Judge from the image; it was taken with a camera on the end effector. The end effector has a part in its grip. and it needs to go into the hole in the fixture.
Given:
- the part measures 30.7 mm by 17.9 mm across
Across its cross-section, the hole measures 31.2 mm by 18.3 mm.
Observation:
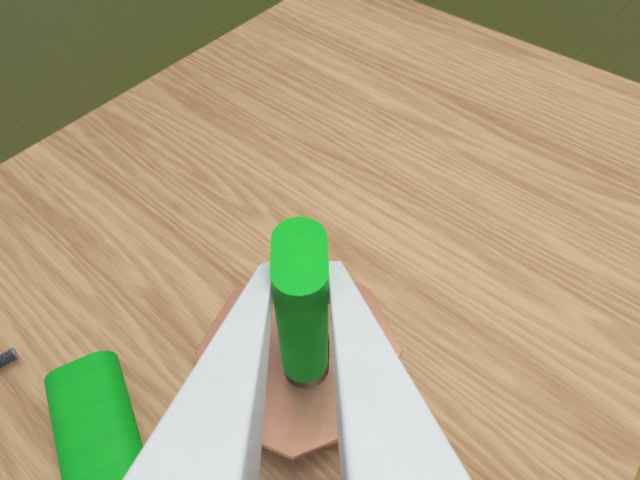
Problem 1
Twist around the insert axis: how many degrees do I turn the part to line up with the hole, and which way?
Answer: 3°, clockwise
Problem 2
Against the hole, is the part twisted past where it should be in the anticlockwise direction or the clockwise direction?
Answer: anticlockwise
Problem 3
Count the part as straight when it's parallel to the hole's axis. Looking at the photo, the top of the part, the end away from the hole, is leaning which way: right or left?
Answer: right
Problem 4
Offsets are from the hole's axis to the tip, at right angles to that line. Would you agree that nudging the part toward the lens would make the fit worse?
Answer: Yes
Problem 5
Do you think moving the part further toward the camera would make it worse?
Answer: Yes
